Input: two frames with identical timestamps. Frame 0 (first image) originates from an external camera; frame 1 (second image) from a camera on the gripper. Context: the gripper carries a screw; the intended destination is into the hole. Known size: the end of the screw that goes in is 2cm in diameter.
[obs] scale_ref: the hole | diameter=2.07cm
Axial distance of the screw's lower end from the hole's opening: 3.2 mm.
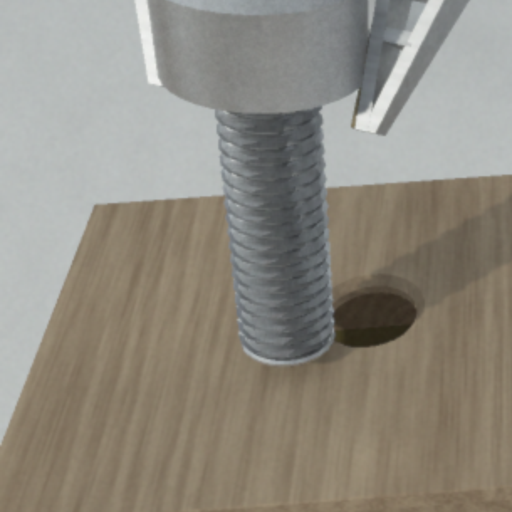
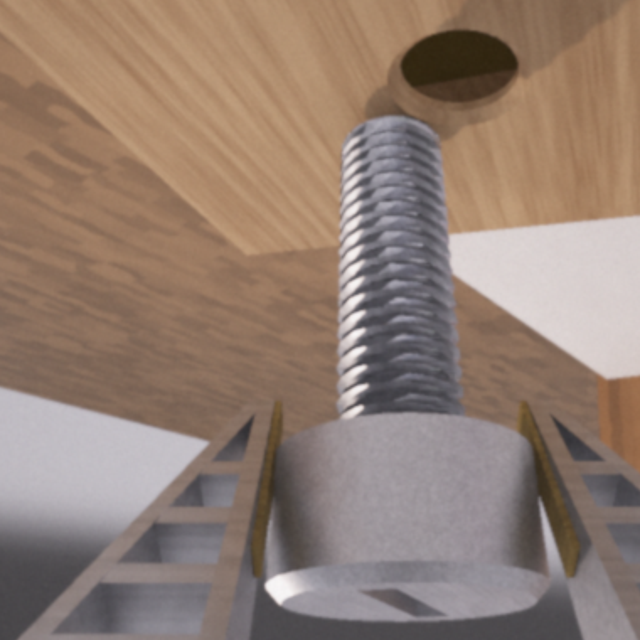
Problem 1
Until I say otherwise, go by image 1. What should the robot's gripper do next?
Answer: Swing the screw's tail end 9.2° to the left and 4.5° toward the viewer, pivoting on its tip. Move the screw 18.5 mm to the right and 7.4 mm away from the viewer. Then guide it straight in.
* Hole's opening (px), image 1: [369, 309]
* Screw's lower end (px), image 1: [287, 341]
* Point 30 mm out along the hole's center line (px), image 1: [344, 201]
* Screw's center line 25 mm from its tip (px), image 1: [279, 241]
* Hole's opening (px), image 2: [457, 82]
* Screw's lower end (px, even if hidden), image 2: [390, 149]
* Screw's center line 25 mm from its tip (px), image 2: [394, 254]
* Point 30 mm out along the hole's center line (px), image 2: [452, 235]
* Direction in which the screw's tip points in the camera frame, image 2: [0.00, -0.86, 0.52]
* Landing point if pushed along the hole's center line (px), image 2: [391, 136]
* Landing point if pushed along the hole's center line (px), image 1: [291, 351]

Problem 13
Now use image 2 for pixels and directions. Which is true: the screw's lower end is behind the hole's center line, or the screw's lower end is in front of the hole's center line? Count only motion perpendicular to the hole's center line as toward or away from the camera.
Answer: Behind

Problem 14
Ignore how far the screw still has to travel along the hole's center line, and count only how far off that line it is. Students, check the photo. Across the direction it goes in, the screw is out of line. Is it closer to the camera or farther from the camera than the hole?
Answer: Farther

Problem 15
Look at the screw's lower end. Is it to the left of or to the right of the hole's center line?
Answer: Left
